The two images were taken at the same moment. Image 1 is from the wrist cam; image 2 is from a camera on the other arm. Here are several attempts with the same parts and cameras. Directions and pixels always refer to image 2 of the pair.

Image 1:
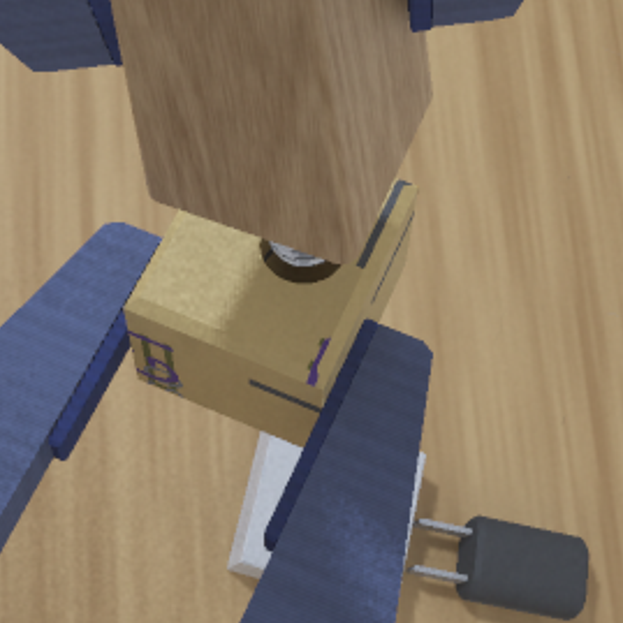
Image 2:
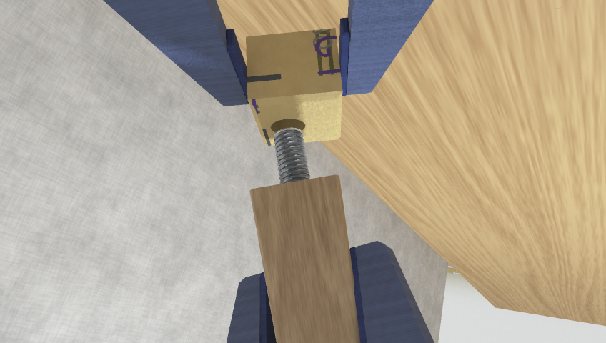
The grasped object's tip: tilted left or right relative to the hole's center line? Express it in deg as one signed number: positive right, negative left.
-5

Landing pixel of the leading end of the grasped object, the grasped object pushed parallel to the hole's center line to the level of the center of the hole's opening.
[287, 127]

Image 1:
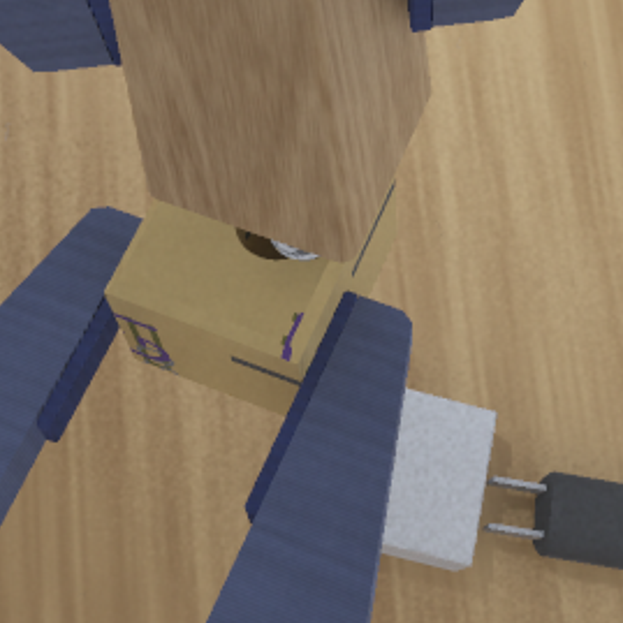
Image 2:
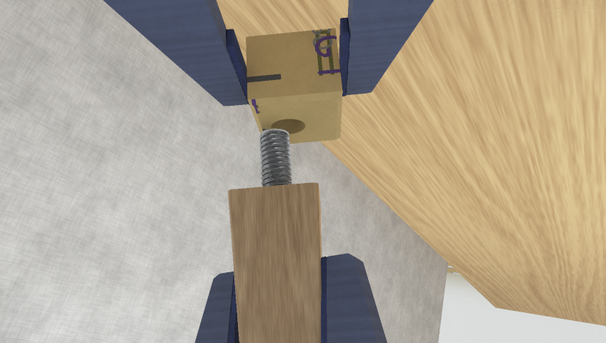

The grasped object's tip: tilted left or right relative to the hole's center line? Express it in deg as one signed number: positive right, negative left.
0

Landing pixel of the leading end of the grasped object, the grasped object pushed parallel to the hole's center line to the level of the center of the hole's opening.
[274, 126]

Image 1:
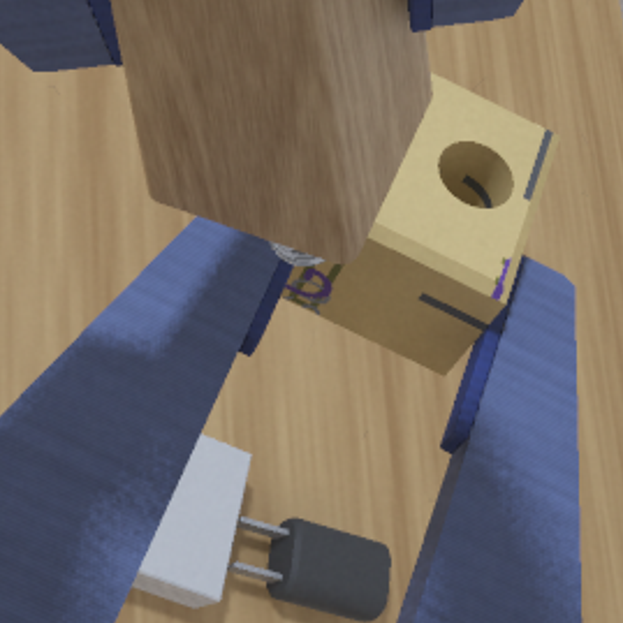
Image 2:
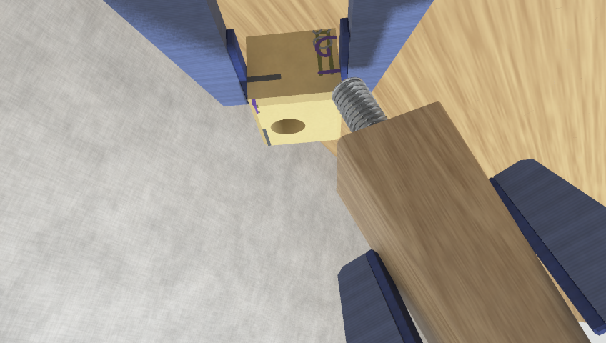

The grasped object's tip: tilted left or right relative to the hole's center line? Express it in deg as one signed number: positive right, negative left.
-19

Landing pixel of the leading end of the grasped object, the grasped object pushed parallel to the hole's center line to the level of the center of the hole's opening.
[346, 82]
